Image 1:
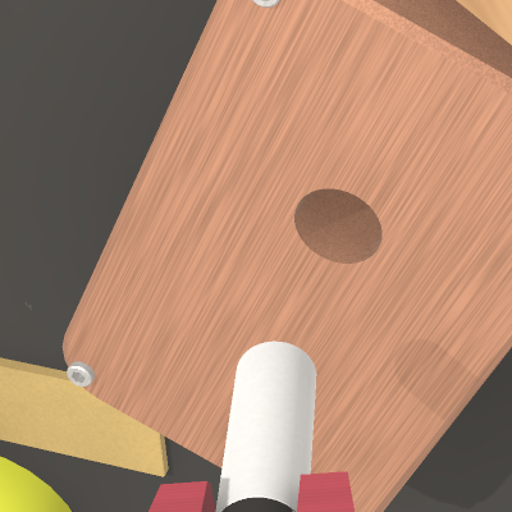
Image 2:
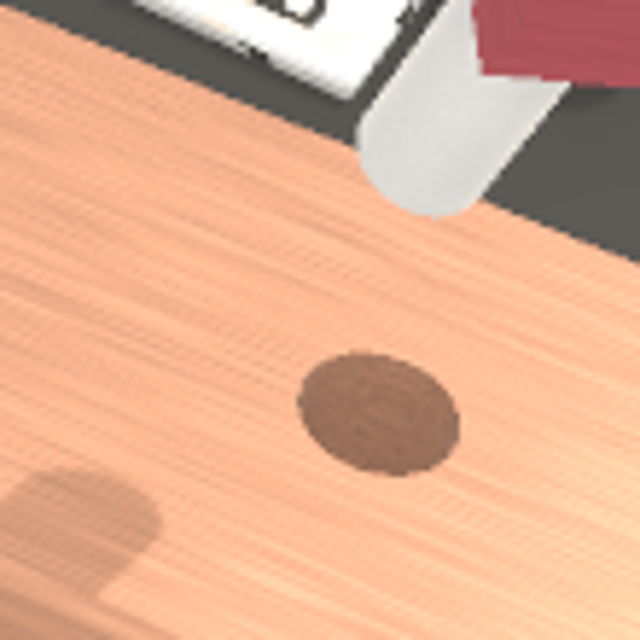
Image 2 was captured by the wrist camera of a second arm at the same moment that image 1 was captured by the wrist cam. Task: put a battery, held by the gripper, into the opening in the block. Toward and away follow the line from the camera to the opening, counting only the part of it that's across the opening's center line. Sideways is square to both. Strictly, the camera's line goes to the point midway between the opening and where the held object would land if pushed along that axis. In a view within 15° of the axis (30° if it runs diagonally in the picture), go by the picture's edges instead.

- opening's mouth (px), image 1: (337, 226)
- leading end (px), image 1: (276, 373)
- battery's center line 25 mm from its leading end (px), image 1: (263, 498)
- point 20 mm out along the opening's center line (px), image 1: (293, 313)
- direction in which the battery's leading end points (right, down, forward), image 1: [0.04, -0.45, 0.89]
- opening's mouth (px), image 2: (379, 413)
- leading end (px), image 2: (420, 157)
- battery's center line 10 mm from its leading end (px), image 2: (471, 91)
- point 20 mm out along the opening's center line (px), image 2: (434, 238)
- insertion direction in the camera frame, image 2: [-0.13, 0.73, 0.67]
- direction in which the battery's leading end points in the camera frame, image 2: [-0.27, 0.49, 0.83]
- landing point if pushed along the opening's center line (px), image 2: (342, 413)
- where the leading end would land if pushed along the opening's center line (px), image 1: (340, 243)

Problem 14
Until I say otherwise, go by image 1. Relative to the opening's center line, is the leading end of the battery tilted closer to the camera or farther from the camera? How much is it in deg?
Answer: farther, 14°

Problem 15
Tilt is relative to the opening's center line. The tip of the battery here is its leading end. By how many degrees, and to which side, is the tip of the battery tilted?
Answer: 12° to the left

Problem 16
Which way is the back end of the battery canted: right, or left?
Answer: It's canted right.

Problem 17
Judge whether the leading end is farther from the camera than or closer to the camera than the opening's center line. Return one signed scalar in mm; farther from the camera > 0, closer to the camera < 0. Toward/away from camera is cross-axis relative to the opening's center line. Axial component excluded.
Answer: 2.7

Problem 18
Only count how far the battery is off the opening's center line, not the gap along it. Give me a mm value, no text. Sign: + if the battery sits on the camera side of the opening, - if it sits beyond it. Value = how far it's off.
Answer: -2.7

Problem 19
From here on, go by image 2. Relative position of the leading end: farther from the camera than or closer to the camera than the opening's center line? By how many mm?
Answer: closer, 1.3 mm

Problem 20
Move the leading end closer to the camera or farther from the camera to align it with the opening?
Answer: farther
